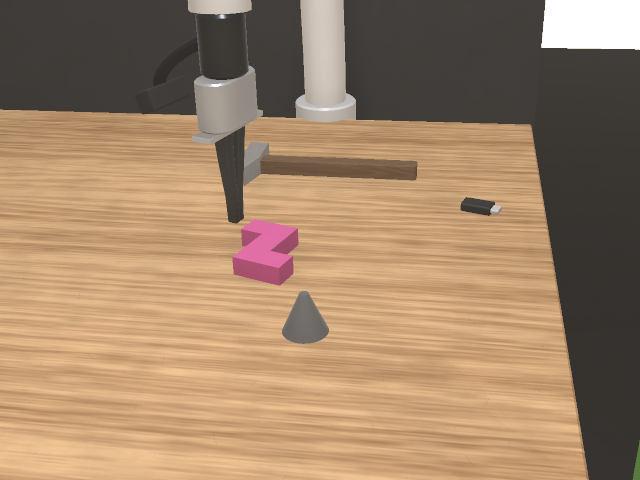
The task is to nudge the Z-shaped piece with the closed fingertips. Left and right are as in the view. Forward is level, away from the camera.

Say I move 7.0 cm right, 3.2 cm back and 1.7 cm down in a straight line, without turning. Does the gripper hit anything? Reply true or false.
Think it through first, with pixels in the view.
Path of the gripper's tip: (236, 219) to (301, 245)
Height above the table: 1.5 cm to -0.1 cm
After 1.8 cm, a finger hits the Z-shaped piece at (253, 220).
Answer: true
